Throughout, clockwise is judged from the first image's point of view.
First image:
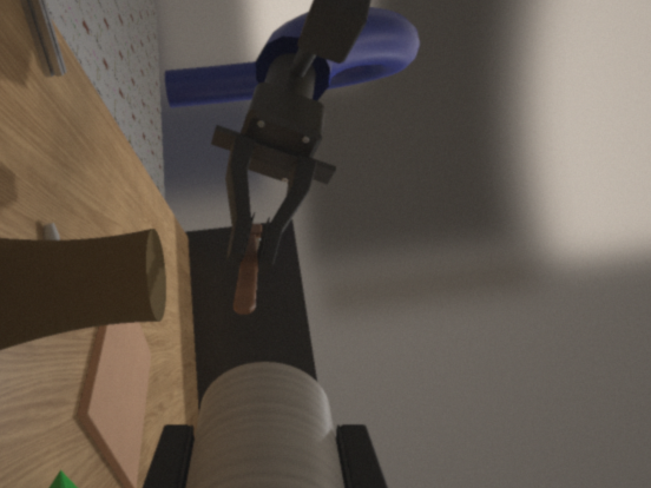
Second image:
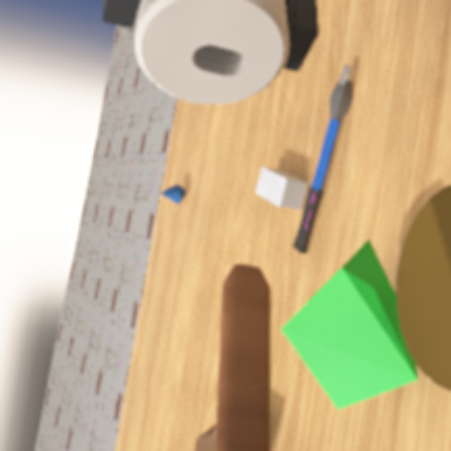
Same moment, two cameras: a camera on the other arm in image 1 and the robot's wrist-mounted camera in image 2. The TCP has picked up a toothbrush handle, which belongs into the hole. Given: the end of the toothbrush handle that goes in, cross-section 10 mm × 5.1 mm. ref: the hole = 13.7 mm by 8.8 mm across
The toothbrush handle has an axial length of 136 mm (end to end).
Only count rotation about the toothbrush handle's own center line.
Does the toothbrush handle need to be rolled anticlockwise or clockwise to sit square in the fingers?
clockwise

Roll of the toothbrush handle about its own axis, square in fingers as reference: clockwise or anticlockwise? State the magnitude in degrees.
anticlockwise, 20°
